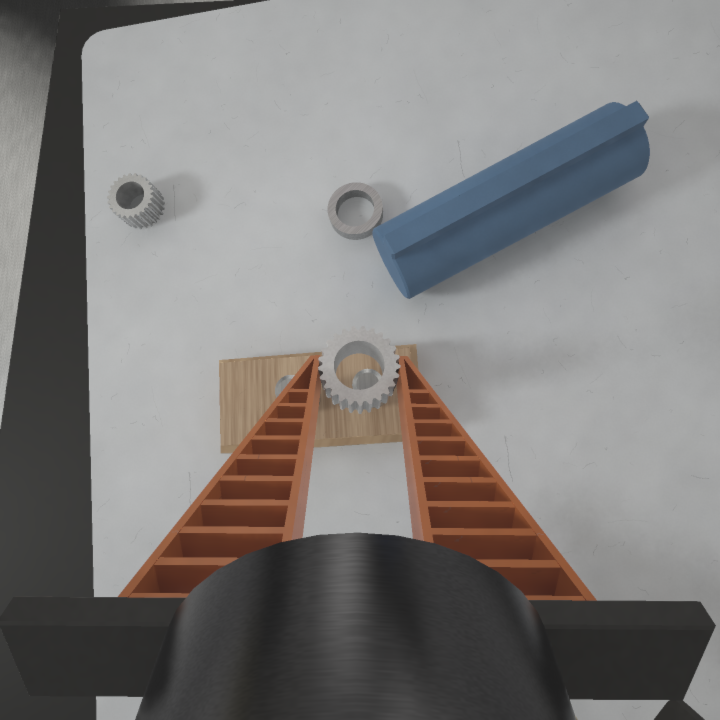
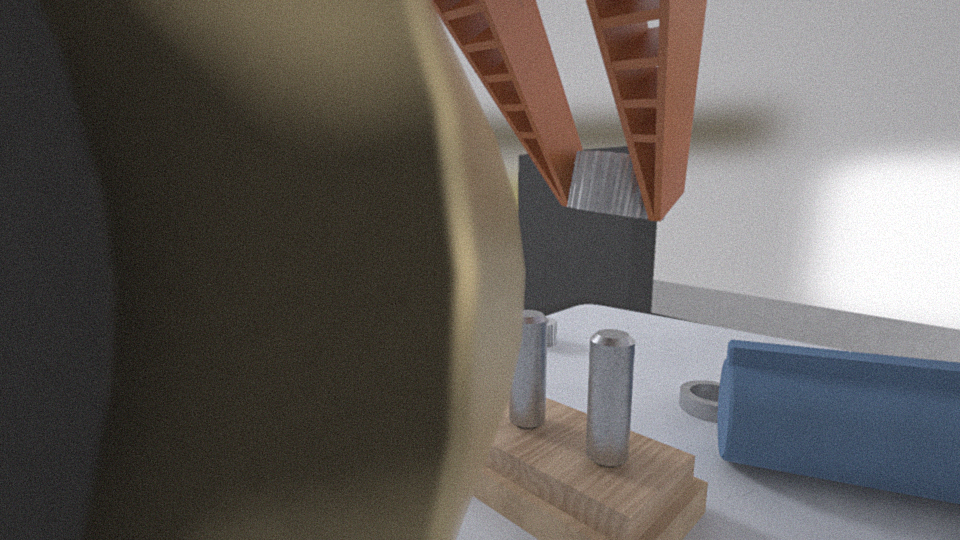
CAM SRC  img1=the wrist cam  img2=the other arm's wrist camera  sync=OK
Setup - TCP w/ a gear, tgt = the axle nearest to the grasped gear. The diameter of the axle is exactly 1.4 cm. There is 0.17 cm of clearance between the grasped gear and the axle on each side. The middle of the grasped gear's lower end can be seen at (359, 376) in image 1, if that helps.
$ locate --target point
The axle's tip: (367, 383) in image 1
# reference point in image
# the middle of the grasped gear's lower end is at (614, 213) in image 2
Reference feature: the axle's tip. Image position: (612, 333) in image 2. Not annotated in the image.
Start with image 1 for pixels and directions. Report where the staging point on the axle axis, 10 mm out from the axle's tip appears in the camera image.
(365, 380)
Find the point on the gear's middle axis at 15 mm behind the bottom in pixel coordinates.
(359, 365)
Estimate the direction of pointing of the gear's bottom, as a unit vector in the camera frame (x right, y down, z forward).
[0.00, 0.26, 0.96]
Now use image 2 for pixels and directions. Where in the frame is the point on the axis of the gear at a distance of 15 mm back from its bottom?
(624, 161)
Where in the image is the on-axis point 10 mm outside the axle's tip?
(614, 302)
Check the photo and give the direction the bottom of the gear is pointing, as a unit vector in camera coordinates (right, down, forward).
[-0.13, 0.97, 0.20]
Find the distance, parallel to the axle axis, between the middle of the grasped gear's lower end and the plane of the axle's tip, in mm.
37.7 mm
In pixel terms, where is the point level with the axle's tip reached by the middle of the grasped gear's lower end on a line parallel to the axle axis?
(608, 334)
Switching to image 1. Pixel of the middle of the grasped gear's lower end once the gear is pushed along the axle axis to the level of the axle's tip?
(367, 388)
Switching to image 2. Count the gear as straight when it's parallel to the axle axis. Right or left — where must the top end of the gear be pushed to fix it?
It must be pushed to the left.
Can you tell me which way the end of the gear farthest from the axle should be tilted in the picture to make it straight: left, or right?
Left
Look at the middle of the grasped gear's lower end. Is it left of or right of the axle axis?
left
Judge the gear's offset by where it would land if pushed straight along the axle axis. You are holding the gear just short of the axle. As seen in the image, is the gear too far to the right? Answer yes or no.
No
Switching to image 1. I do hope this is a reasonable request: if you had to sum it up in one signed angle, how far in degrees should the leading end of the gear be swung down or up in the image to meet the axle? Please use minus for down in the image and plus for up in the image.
+5°
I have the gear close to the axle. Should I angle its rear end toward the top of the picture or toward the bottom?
Bottom
